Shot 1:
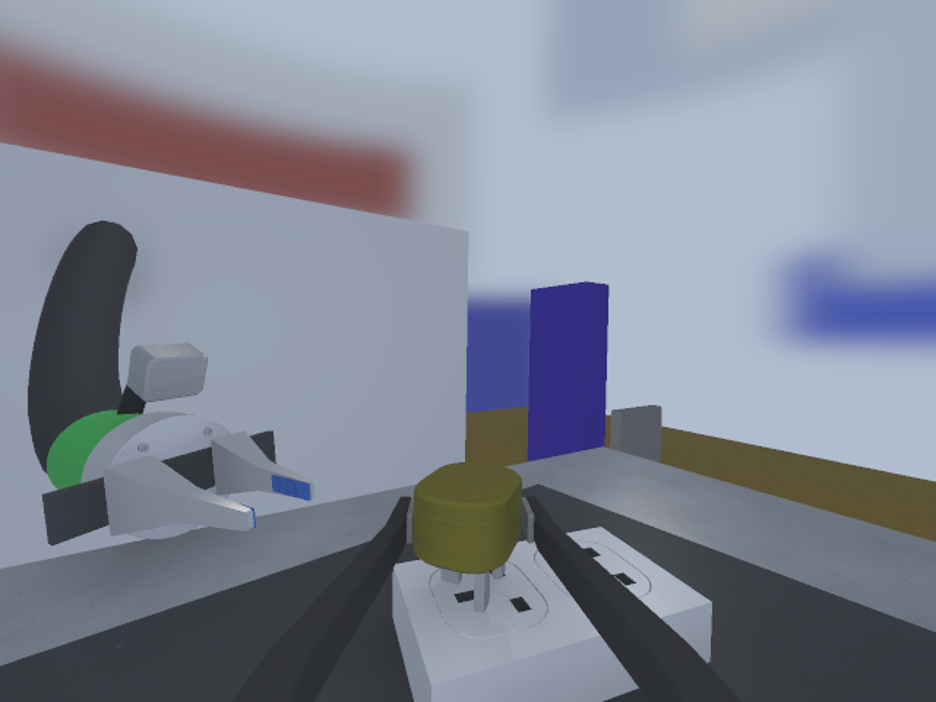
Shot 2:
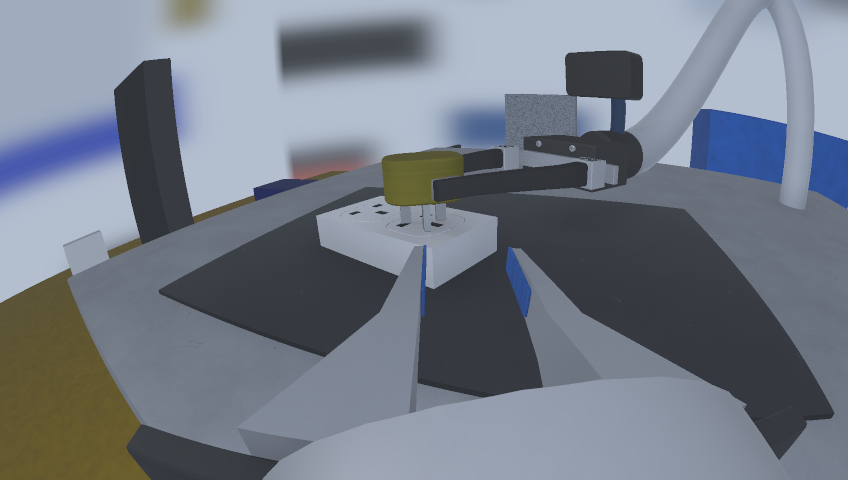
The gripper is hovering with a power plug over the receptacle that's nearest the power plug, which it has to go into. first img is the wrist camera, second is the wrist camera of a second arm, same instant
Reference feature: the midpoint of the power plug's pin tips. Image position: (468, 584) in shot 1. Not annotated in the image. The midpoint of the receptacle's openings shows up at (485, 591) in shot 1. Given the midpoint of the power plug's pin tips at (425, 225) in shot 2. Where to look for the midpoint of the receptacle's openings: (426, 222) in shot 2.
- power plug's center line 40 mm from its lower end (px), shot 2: (421, 160)
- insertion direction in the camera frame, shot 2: [0.05, 0.93, 0.37]
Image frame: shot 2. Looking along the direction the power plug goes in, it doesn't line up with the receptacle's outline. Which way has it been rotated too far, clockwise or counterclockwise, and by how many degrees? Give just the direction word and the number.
clockwise 41
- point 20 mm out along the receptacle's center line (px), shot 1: (486, 542)
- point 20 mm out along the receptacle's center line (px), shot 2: (424, 191)
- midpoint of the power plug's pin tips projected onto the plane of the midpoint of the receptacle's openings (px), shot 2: (425, 226)
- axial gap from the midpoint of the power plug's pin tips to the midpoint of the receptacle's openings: 0.4 mm
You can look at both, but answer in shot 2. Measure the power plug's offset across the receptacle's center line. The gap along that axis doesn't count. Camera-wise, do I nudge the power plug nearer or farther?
farther
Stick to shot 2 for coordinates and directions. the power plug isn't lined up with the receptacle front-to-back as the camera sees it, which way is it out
forward, toward the camera
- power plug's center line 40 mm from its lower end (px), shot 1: (470, 486)
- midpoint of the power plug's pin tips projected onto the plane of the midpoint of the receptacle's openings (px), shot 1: (468, 585)
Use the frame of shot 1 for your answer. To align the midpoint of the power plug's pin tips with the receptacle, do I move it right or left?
right
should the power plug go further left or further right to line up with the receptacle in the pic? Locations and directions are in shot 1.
further right
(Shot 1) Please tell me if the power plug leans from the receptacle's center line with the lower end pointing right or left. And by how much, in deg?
0 deg
